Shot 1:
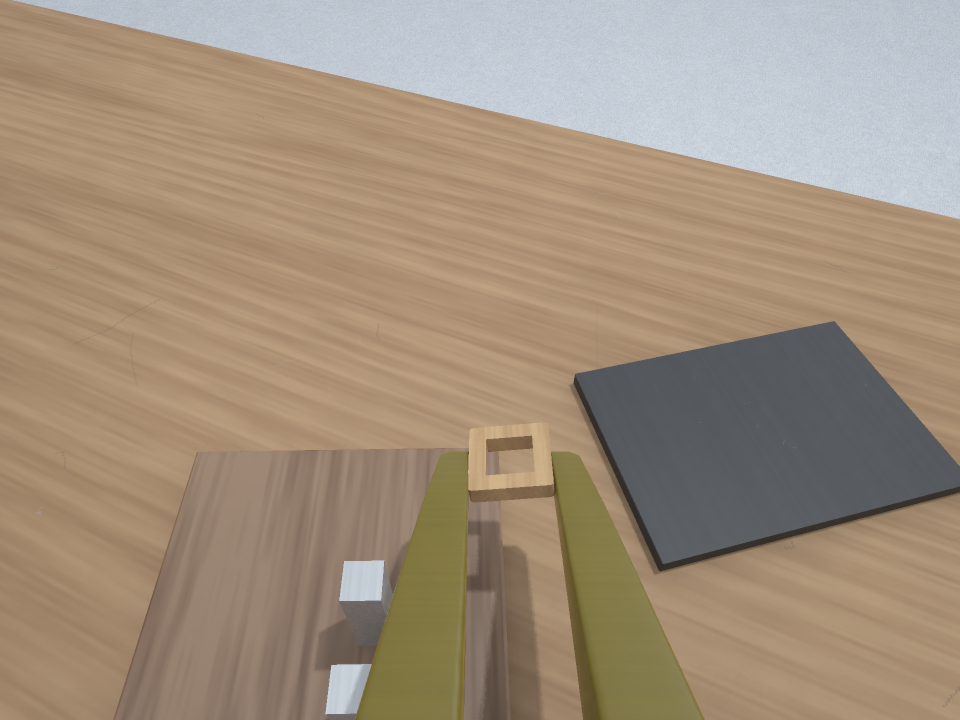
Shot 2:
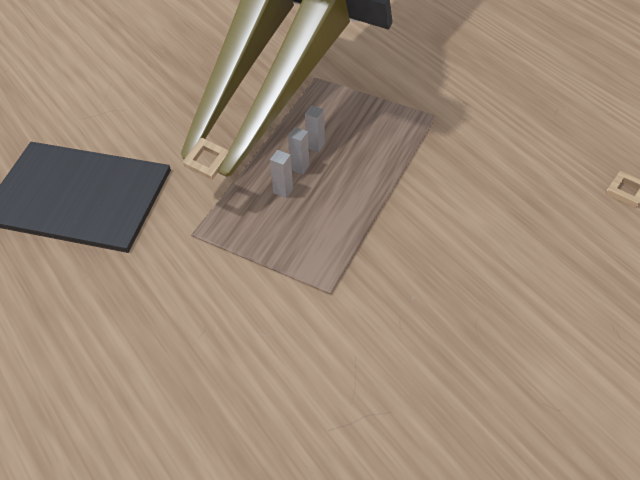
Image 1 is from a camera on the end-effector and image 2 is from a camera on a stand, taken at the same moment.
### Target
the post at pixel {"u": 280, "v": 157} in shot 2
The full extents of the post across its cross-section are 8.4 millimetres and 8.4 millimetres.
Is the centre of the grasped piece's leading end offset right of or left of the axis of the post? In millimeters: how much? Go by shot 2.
Left, 39.6 mm

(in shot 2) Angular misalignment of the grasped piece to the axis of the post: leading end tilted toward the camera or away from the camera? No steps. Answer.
Away

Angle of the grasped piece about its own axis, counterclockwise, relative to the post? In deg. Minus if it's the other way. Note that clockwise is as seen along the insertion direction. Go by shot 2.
-1.2

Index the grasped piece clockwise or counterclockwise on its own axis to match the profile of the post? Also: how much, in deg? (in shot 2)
Counterclockwise, 1.2 degrees
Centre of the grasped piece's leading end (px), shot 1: (511, 467)
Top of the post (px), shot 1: (362, 580)
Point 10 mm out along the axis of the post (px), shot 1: (355, 559)
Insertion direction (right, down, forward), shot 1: [0.00, 0.66, 0.75]
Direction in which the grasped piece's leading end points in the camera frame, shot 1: [0.13, 0.76, 0.64]
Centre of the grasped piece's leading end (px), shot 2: (207, 161)
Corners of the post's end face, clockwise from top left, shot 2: (277, 149), (290, 154), (283, 164), (269, 159)
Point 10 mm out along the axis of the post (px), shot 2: (279, 144)
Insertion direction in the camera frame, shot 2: [0.02, 0.61, 0.79]
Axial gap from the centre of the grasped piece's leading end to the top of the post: 4.4 mm
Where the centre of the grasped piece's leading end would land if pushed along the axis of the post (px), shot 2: (208, 166)
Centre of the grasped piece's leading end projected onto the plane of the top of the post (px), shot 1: (510, 477)

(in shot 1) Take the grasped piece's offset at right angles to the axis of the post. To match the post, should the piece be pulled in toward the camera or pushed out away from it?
Pulled in

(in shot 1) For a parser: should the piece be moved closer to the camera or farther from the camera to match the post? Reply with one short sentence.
It should be moved closer to the camera.

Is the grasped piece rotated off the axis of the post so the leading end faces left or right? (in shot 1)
Right
